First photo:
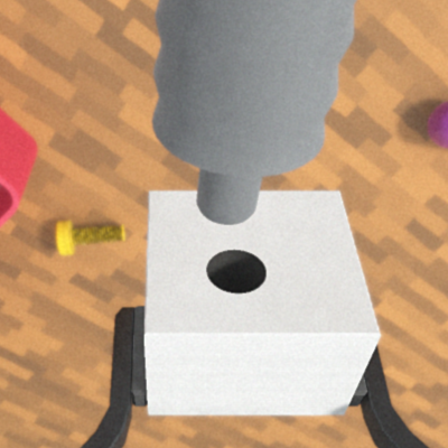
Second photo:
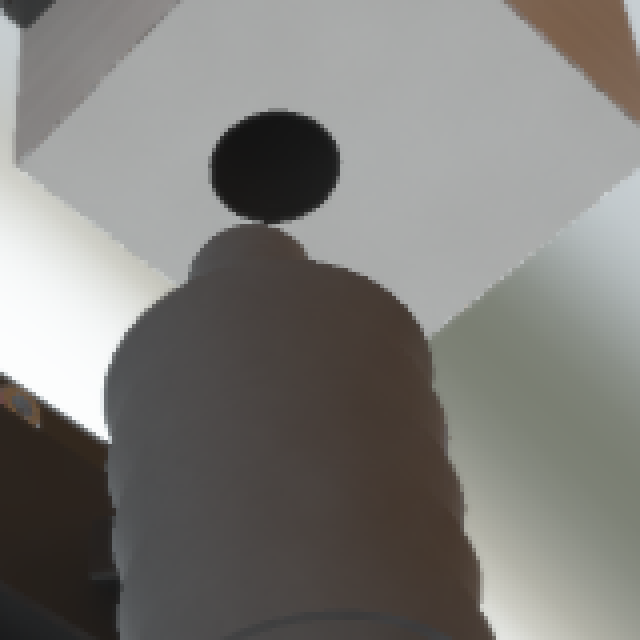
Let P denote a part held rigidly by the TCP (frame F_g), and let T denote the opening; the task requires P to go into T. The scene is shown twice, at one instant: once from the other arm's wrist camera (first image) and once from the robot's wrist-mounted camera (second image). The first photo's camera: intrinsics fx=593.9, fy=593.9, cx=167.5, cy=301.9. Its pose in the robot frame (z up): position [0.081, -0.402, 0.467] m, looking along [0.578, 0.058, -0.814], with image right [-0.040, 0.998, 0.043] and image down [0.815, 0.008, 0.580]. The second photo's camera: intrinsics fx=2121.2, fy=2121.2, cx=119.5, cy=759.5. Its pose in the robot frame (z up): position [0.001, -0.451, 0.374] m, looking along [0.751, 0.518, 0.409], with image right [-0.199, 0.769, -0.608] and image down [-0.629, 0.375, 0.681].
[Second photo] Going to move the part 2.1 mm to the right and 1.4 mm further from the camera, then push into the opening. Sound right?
No. Tilt the part's back end 3° to the left, pivoting on its tip. Then make that move, and guide it straight in.
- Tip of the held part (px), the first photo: x=225, y=207
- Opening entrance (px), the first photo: x=236, y=270
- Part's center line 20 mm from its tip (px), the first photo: x=249, y=45
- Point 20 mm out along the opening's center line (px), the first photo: x=252, y=149
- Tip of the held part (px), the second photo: x=248, y=269
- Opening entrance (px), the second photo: x=274, y=168
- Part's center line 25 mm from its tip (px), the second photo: x=293, y=567
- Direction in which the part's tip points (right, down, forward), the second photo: [-0.05, -0.77, 0.64]
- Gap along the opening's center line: 12.1 mm
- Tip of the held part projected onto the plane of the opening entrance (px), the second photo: x=240, y=152
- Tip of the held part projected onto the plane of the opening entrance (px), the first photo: x=219, y=274
